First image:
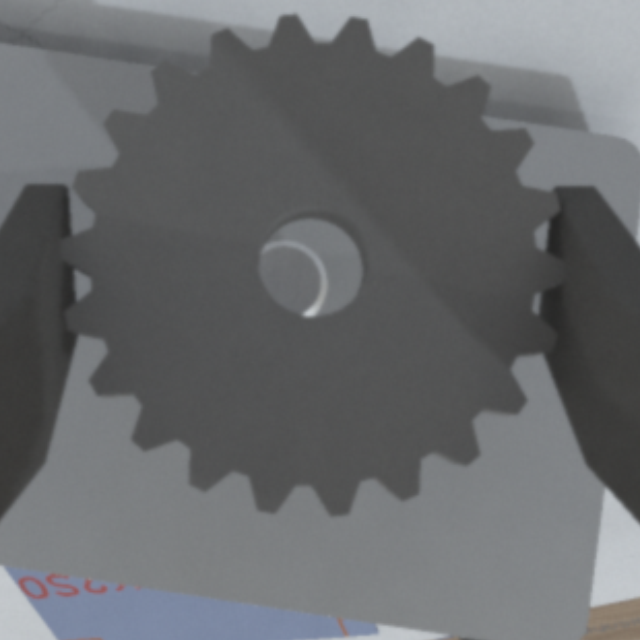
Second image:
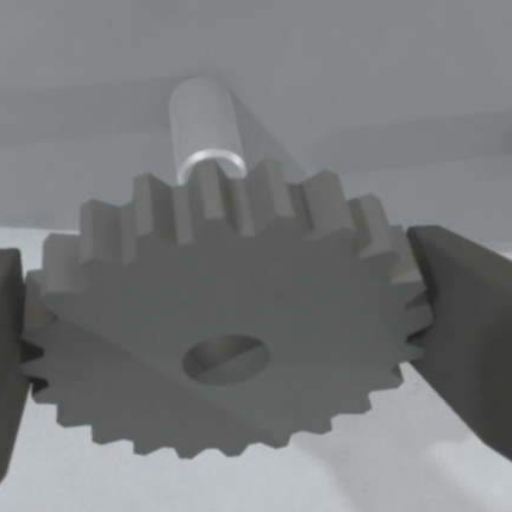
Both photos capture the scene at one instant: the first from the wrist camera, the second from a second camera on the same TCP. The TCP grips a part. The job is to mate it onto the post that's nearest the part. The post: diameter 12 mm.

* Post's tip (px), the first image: (284, 282)
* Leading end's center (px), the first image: (310, 270)
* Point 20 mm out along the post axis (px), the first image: (287, 265)
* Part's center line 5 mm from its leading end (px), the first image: (311, 265)
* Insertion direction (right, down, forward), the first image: [-0.01, 0.10, 1.00]
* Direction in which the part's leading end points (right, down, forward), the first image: [-0.01, 0.10, 1.00]
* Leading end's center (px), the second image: (218, 305)
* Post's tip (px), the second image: (212, 179)
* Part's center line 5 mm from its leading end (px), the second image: (222, 333)
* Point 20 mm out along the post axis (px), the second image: (226, 266)
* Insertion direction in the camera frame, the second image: [-0.08, -0.75, 0.66]
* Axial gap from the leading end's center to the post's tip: 28.9 mm
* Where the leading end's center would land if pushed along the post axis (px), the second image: (198, 173)
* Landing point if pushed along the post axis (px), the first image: (302, 293)

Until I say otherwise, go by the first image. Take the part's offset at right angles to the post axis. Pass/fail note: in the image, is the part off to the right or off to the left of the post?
Off to the right

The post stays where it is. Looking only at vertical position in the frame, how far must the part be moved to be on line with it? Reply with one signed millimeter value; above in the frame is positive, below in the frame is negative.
+1.6 mm

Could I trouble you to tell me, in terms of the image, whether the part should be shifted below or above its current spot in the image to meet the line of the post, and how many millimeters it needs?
Above, 1.6 mm

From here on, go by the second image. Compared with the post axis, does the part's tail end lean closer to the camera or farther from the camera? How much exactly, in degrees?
0.0 deg
